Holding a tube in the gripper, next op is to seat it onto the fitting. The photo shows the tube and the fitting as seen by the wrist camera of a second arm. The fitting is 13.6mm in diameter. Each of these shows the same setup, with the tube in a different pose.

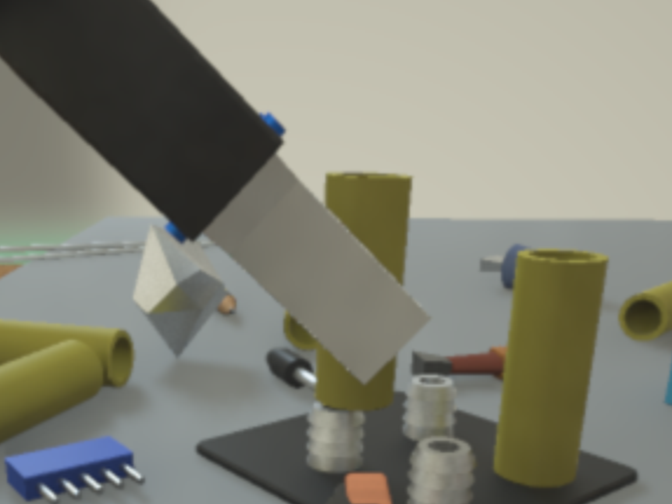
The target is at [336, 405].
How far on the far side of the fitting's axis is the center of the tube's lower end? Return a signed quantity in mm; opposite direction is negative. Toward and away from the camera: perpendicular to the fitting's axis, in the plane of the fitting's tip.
0.7

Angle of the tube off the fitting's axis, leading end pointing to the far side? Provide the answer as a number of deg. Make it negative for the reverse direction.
0

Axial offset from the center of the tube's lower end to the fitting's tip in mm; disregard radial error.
1.5 mm

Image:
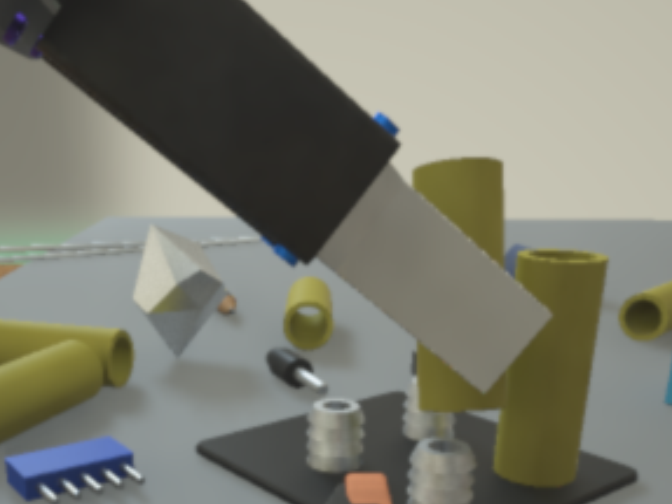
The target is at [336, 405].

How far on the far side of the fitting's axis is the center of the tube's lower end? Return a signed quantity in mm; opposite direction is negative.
-12.9

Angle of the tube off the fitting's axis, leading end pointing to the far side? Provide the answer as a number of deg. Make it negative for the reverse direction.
-15

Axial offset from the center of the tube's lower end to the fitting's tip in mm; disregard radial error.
5.1 mm

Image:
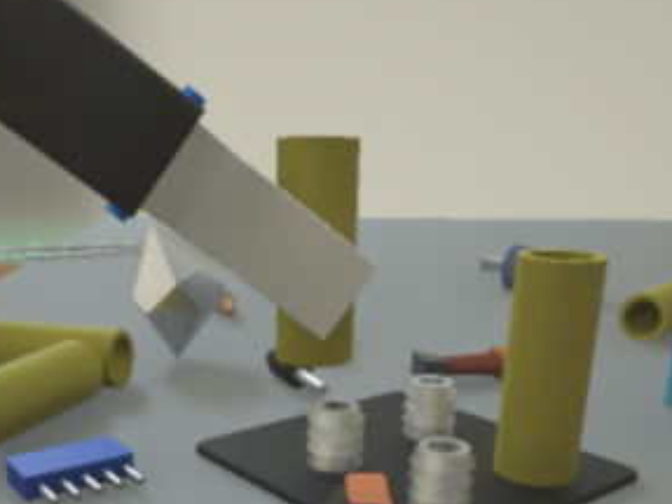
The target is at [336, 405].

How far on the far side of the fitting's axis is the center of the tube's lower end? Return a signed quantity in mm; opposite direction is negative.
8.7

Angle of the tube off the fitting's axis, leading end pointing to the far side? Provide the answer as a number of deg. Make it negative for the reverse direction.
-2

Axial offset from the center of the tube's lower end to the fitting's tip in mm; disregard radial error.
8.8 mm

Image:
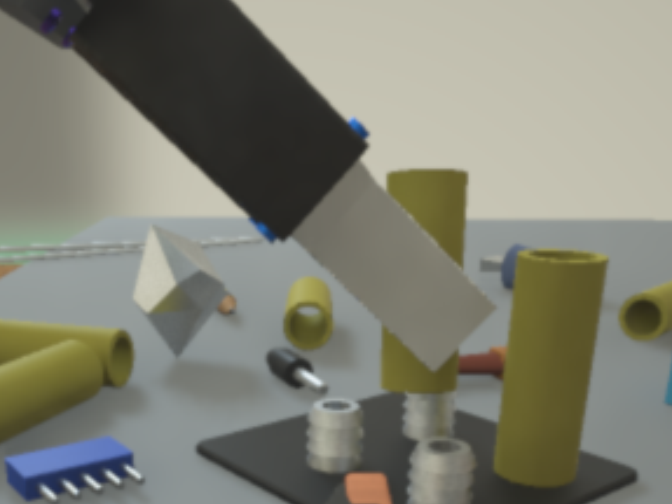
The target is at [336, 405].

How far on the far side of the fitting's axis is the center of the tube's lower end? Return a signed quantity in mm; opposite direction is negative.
10.8

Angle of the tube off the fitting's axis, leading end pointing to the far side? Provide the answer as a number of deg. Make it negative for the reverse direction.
-10

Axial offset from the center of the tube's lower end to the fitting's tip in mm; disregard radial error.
1.7 mm

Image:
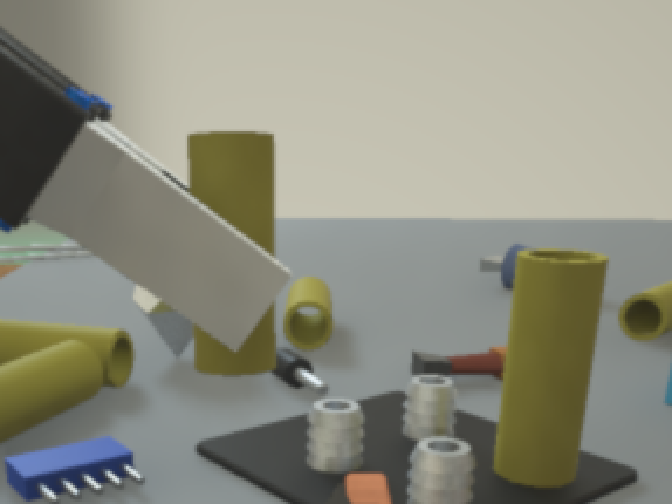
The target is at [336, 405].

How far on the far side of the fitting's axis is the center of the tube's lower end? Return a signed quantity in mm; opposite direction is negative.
-2.6

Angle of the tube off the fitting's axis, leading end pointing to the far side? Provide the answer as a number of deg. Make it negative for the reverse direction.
-6

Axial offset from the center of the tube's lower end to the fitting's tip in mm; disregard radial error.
9.5 mm

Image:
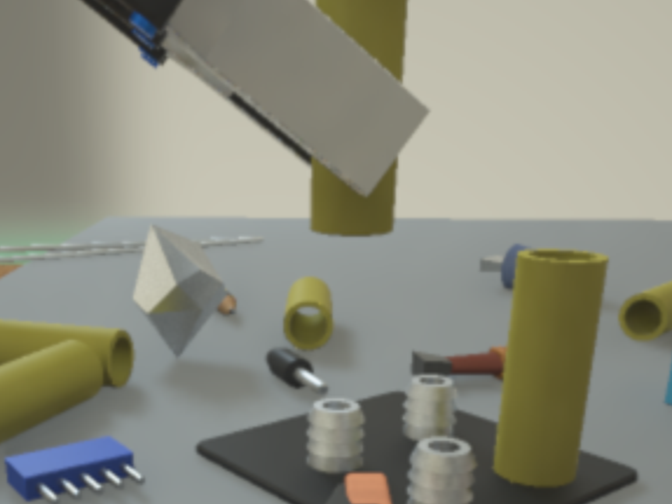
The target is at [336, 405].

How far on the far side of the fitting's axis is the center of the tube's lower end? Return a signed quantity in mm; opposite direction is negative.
3.8

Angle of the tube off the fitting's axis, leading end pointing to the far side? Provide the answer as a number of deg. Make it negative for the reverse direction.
2

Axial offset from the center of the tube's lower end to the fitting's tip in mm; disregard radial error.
39.7 mm

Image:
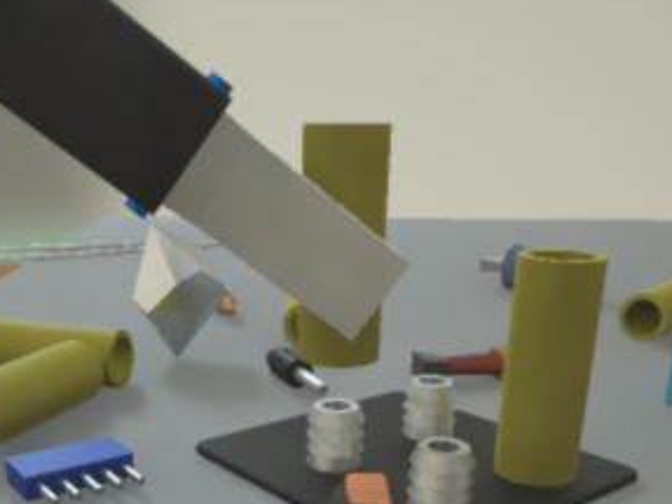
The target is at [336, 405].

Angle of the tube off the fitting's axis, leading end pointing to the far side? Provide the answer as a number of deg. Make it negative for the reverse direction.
0

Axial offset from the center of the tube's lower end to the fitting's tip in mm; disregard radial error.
11.7 mm

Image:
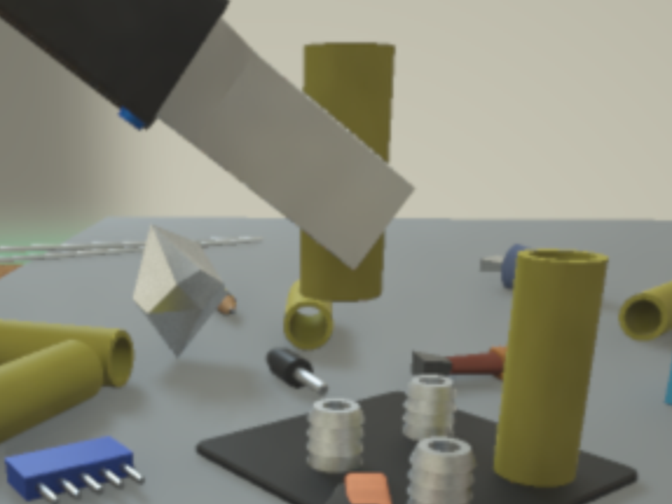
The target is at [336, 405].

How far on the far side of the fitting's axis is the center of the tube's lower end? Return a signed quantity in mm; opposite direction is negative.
0.0

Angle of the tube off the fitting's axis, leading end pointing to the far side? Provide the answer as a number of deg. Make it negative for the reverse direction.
0

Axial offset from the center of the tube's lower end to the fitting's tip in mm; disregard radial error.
26.2 mm
